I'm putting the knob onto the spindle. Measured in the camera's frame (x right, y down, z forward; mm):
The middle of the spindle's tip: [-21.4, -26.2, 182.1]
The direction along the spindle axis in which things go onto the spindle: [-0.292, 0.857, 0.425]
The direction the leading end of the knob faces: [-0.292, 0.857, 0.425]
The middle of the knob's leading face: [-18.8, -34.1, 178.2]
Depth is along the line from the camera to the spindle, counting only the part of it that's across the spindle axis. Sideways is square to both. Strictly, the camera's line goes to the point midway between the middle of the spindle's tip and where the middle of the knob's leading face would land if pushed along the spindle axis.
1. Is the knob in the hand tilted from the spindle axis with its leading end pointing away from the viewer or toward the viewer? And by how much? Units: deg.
0 degrees
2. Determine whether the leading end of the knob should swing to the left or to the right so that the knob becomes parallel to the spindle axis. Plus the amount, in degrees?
0 degrees
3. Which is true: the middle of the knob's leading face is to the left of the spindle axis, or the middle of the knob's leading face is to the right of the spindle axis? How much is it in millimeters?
0.0 mm
